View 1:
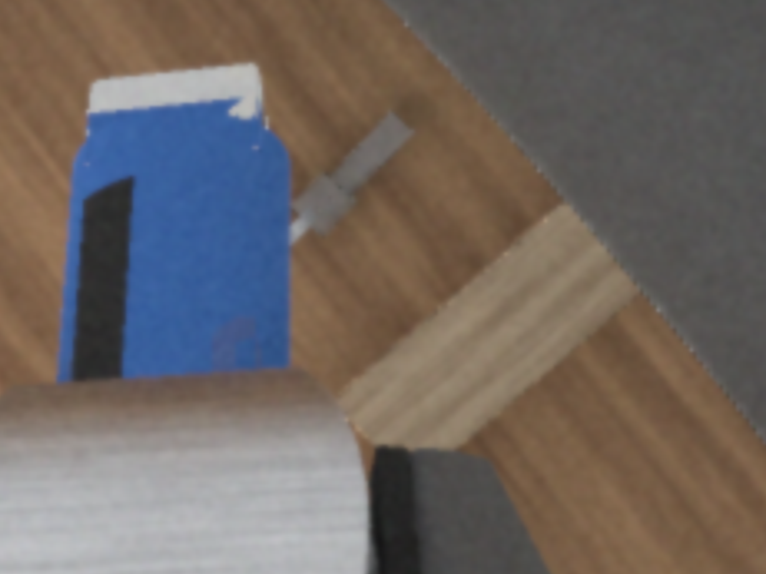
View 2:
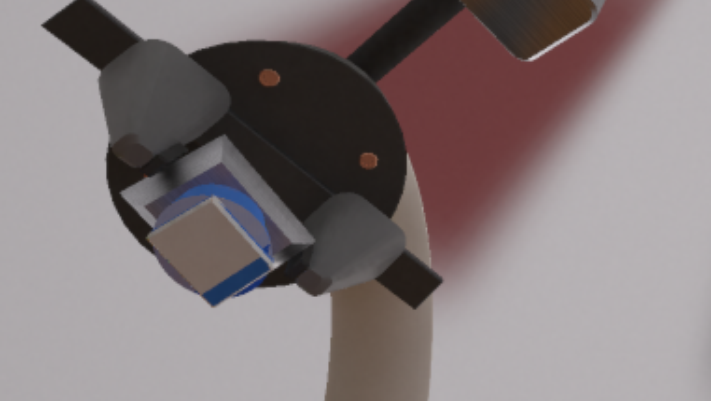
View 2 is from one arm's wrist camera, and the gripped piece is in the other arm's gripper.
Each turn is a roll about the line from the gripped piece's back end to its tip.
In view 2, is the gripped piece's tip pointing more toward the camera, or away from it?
Toward

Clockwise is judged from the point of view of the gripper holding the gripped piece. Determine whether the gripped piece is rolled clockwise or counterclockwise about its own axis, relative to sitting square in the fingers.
Counterclockwise

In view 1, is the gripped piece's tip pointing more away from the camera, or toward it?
Away

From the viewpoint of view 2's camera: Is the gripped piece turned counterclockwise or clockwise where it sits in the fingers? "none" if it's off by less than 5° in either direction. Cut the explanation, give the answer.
Clockwise
